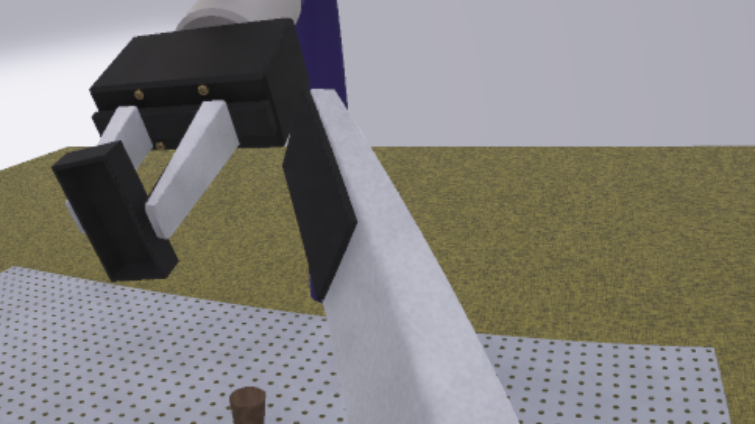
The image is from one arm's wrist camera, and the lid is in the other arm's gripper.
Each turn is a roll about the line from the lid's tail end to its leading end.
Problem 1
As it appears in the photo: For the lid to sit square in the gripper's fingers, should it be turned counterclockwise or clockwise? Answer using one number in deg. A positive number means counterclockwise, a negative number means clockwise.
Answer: -10.2
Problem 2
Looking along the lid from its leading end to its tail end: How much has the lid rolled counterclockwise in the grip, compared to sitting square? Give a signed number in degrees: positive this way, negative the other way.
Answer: 10.2
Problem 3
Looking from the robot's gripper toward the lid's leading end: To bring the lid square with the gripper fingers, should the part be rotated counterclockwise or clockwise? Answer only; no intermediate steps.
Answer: Counterclockwise
